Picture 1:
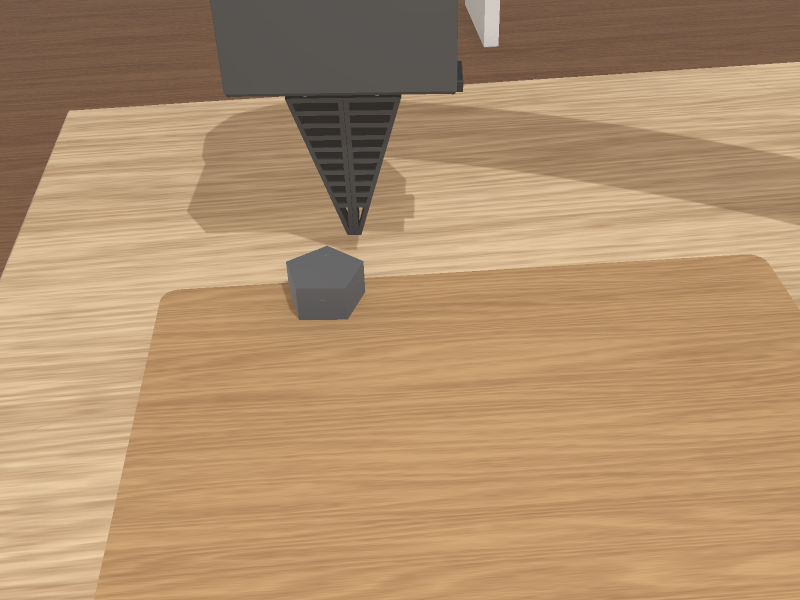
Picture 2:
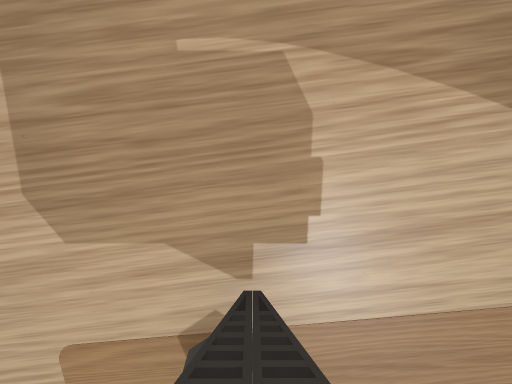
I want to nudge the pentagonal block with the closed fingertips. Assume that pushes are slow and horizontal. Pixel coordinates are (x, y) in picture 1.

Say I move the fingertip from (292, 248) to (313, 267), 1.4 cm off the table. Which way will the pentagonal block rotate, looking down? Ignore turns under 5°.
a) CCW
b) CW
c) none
c

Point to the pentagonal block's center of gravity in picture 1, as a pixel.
(324, 284)
